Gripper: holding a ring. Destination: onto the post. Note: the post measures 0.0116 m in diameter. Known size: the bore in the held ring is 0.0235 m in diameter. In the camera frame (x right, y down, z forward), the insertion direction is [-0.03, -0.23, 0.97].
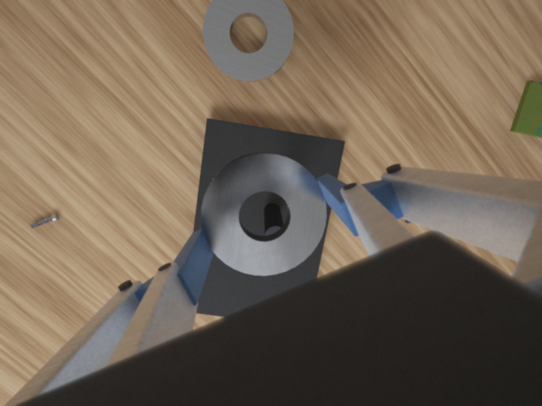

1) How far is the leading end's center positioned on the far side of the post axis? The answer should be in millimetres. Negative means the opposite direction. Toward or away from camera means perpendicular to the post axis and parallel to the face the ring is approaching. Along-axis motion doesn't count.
-19.3
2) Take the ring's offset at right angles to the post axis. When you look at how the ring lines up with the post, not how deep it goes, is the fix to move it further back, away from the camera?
Yes
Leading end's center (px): x=263, y=212
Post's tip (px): x=275, y=236
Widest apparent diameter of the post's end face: 21 px
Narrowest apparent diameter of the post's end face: 20 px
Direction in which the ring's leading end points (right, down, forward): [-0.09, -0.21, 0.97]
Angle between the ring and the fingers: 3°
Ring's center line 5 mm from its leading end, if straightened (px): x=263, y=214
